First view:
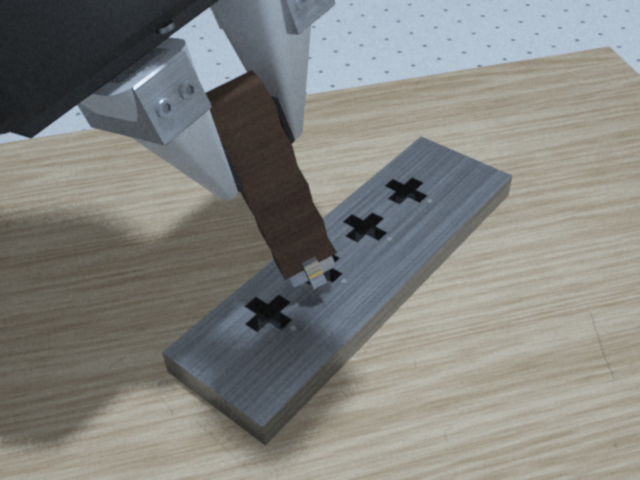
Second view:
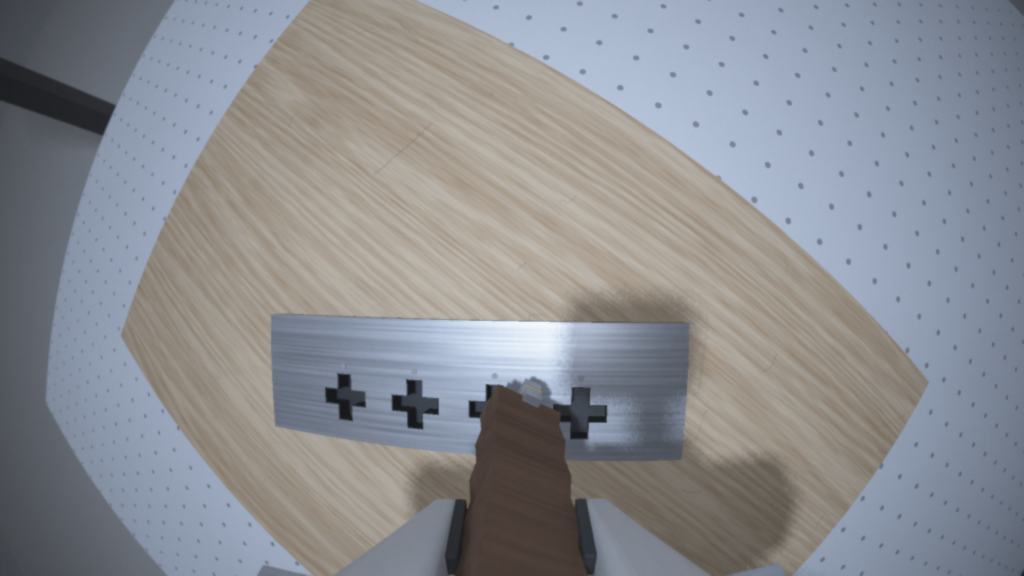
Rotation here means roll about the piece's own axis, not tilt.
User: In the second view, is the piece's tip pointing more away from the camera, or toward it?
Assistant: away

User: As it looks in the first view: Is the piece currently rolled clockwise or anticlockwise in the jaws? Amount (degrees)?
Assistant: clockwise, 28 deg
